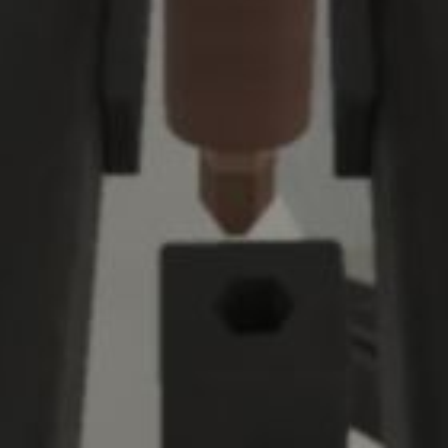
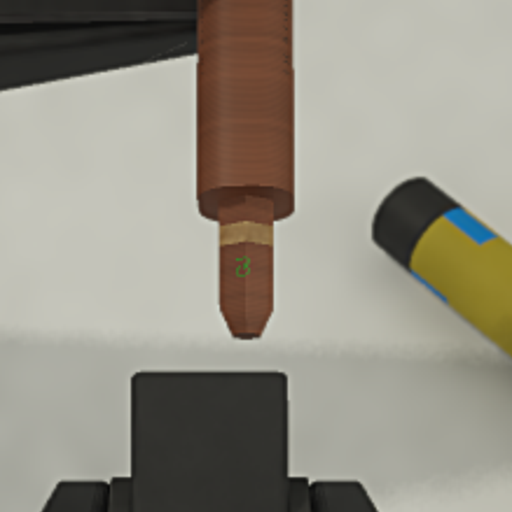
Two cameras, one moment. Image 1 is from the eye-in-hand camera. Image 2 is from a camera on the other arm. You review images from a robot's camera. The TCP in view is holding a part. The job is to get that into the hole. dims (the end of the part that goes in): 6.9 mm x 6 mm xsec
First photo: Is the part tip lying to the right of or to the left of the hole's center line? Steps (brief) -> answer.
Tip at [235, 224], hole at [254, 304]
Gap along the axis ≈ 6.2 mm
Pushed straight in, it lands at [235, 270]
Its miss has a component of 19.7 px left
Scale that way ≈ 10.89 px/mm
Offset = 19.7 / 10.89 = 1.8 mm
=> left
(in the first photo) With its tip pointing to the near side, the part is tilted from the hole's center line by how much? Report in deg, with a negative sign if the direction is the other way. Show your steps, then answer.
Tip at [235, 224]
20 mm back along its center line: [238, 62]
If it were straight, that would be at [238, 62]
The difference has a component of 0.0 px to the near side
At about 8.1 px/mm, that's 0.0 / 8.1 = 0.0 mm
Its tail end leans asin(0.0 / 20) = 0° that way
=> 0
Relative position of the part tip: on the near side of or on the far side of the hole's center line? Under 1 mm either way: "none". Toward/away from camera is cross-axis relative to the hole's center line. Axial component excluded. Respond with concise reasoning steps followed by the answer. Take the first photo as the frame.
The first photo: tip at [235, 224], hole at [254, 304]
The second photo: tip at [246, 336], hole at [209, 388]
Let g be the gap along the axis, d the offset away from the first photo's camera, and s the offset to the right in the first photo
s ≈ -1.8 mm
In the first photo it looks 7.1 mm out along the axis: 0.65 g + 0.76 d + 0.01 s = 7.1
In the second photo it looks 5.8 mm out along the axis: 0.98 g + 0.01 d + 0.21 s = 5.8
Solving: g = 6.3 mm, d = 4.0 mm
=> far side
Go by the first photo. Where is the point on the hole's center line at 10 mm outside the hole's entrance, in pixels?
[256, 229]
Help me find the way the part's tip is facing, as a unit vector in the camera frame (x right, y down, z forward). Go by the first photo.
[-0.03, 0.79, 0.61]
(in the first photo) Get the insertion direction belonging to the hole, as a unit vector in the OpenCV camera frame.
[-0.03, 0.79, 0.61]
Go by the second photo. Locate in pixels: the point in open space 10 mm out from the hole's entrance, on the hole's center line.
[209, 299]
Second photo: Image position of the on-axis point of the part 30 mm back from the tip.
[245, 76]
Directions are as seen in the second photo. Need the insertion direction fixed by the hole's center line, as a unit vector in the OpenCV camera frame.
[0.00, 0.99, -0.11]
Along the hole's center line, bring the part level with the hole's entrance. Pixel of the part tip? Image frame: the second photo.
[246, 391]
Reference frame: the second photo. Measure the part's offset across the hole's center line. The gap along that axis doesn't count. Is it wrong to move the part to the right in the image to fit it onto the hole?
Yes
